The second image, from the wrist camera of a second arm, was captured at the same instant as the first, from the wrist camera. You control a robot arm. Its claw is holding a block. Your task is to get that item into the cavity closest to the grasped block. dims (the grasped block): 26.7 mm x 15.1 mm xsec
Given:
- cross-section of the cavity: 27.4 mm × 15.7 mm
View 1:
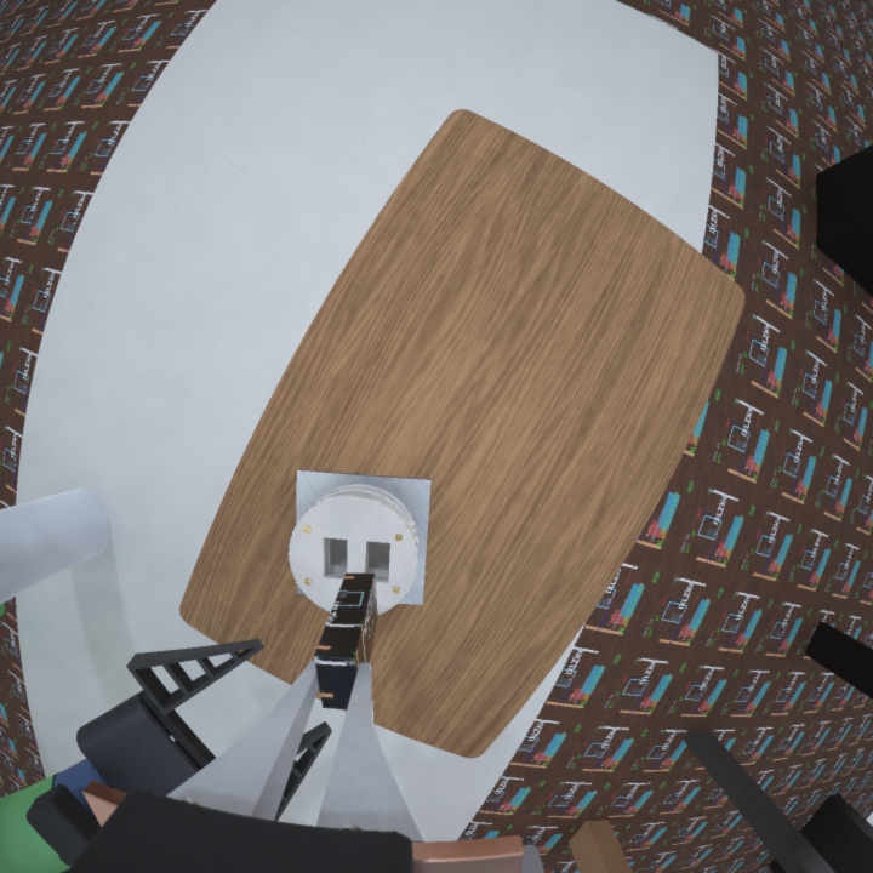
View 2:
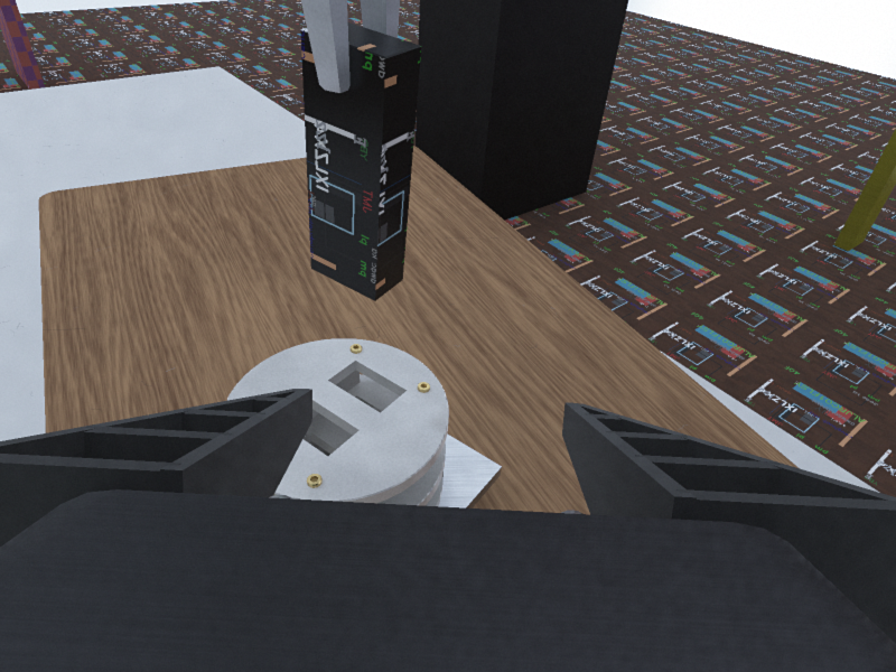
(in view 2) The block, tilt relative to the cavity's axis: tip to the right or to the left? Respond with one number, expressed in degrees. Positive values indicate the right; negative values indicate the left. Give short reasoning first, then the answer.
Tip at (357, 275)
50 mm back along its center line: (359, 129)
If it were straight, that would be at (351, 125)
The difference has a component of 7.8 px to the right
At about 3.6 px/mm, that's 7.8 / 3.6 = 2.2 mm
Its tail end leans asin(2.2 / 50) = 3° that way, so its tip points to the left
So: -3
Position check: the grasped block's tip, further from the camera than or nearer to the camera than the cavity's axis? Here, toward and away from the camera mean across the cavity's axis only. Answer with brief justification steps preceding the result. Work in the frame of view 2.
View 2: tip at (357, 275), cavity at (367, 385)
View 1: tip at (362, 595), cavity at (377, 562)
Let g be the gap along the axis, d the offset away from view 2's camera, and s the offset to the right in view 2
s ≈ -2.4 mm
In view 2 it looks 36.8 mm out along the axis: 0.73 g + 0.69 d = 36.8
In view 1 it looks 19.1 mm out along the axis: 0.36 g - 0.77 d + 0.53 s = 19.1
Solving: g = 52.3 mm, d = -2.0 mm
So: Nearer
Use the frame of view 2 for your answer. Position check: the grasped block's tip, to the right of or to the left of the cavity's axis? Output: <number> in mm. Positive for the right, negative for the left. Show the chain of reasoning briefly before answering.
Tip at (357, 275), cavity at (367, 385)
Gap along the axis ≈ 52.6 mm
Pushed straight in, it lands at (361, 389)
Its miss has a component of 6.2 px to the left
Scale that way ≈ 2.59 px/mm
Offset = 6.2 / 2.59 = 2.4 mm
So: -2.4
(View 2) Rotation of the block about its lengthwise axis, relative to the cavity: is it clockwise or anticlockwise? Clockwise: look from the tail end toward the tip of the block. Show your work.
Across its tip, its midline runs from (326, 259) to (389, 291)
Matched to the cavity, that would run from (328, 258) to (387, 292)
So it's rolled about 4° anticlockwise
So: Anticlockwise
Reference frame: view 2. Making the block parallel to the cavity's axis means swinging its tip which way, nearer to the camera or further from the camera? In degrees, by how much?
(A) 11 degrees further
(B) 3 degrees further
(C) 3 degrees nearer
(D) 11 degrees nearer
C
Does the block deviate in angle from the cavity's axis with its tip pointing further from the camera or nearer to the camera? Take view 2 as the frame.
Further
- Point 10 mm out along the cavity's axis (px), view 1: (375, 568)
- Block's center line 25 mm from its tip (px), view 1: (355, 620)
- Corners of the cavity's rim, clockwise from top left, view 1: (365, 541), (390, 543), (388, 582), (364, 581)
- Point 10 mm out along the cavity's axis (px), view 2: (366, 366)
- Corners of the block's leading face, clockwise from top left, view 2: (311, 269), (340, 250), (402, 280), (375, 302)
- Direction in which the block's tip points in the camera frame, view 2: [-0.11, 0.74, 0.66]
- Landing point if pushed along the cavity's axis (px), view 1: (372, 561)
